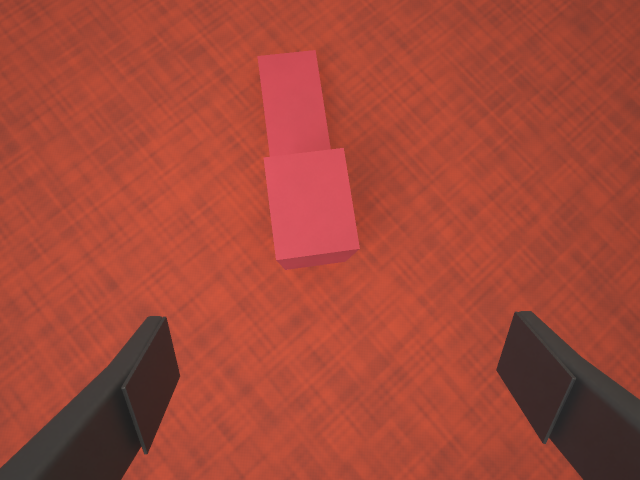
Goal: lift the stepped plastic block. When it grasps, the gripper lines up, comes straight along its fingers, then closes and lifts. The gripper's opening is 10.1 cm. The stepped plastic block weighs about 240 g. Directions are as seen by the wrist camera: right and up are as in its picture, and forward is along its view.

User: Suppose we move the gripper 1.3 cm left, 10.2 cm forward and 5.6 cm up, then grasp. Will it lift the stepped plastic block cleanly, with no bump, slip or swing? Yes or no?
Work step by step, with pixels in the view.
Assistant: Open fingertips: [225, 199] and [393, 199]
Their height above the table: 5.5 cm
Way in: clear.
The fingers overlap it by 3.1 cm from their tips.
Width at the pads: 4.9 cm
Once gripped, the pads press on it about 5° from head-on.
Weight: about 240 g
Center of mass: [305, 187]
The pads can hold that.
Answer: Yes

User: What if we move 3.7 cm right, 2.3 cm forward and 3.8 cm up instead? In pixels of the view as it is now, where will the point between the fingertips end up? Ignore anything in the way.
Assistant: [437, 223]

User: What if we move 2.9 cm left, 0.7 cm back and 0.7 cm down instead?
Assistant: [240, 376]
